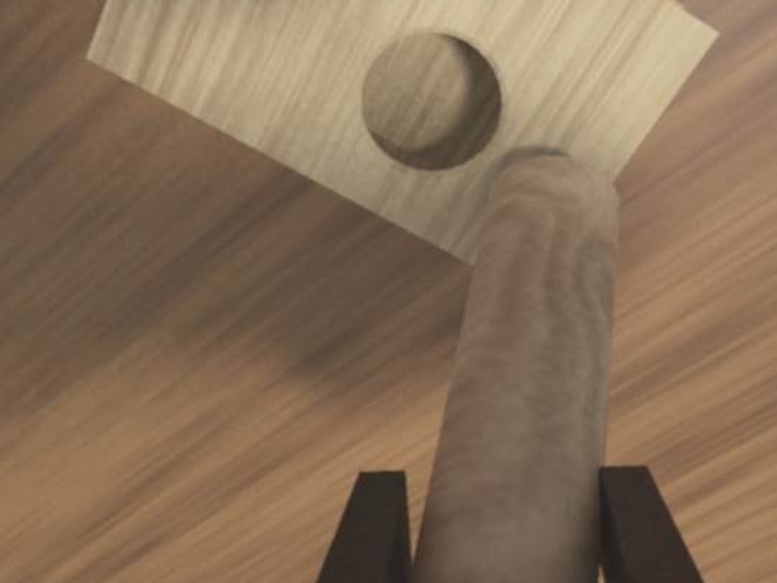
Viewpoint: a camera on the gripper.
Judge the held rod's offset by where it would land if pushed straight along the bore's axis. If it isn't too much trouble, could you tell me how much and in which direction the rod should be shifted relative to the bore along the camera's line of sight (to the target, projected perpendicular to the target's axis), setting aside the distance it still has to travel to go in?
18 mm toward the camera
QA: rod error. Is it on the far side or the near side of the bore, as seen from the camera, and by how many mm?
Far side, 18 mm
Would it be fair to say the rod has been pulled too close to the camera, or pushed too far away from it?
pushed
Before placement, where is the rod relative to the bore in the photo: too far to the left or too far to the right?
It's too far to the right.
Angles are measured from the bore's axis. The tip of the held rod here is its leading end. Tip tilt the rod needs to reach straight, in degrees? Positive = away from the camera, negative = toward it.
+20°
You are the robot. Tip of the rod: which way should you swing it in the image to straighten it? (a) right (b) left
b
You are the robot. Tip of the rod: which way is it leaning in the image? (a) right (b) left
a
